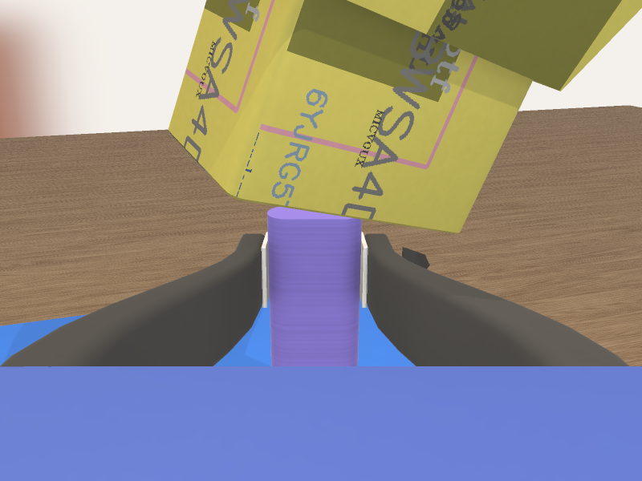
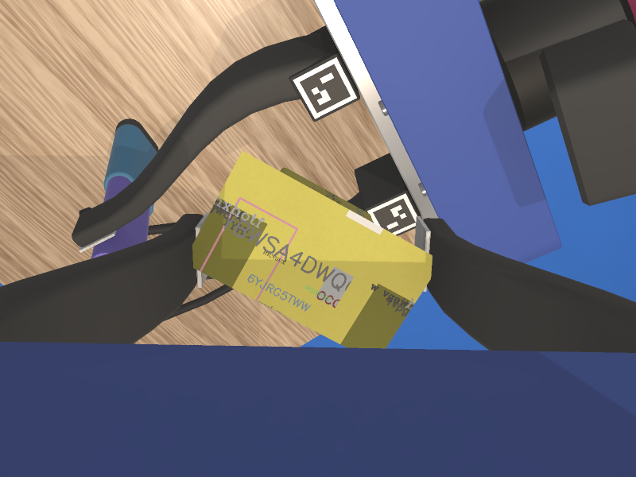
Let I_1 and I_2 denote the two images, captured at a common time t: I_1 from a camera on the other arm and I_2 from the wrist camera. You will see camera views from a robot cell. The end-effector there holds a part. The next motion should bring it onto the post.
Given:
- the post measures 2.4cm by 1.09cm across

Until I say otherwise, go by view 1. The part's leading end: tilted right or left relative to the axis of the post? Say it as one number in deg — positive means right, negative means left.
-21

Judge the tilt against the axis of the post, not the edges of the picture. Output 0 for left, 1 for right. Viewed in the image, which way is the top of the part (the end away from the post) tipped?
1

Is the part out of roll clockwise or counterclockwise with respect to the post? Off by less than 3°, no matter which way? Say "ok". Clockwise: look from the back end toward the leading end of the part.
counterclockwise

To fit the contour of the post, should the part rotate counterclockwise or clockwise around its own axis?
clockwise

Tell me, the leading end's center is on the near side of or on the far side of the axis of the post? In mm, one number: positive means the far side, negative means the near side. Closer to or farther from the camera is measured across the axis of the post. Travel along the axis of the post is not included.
-78

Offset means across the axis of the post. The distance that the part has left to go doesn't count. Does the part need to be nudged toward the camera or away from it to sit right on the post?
Away from it

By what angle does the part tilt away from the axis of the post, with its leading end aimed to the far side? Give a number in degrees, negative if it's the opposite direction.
0

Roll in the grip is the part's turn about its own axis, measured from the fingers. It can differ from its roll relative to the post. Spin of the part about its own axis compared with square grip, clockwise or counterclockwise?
clockwise
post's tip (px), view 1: (314, 212)
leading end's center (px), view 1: (318, 184)
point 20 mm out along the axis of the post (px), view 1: (314, 133)
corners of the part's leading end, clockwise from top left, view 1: (163, 128), (374, 174), (463, 236), (230, 200)
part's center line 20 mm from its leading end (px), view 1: (384, 16)
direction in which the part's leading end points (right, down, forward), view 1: [-0.35, 0.88, 0.31]
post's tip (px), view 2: (116, 277)
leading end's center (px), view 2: (313, 216)
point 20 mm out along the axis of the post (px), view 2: (111, 311)
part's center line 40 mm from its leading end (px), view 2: (312, 254)
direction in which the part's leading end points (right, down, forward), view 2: [0.01, -0.26, 0.97]
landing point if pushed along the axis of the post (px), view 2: (299, 174)
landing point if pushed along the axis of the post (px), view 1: (318, 394)

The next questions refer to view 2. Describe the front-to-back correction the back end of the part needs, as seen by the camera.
Leaning away from the camera

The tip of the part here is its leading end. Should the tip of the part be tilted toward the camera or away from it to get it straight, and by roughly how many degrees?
Toward the camera, 18°

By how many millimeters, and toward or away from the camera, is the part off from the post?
40 mm toward the camera.
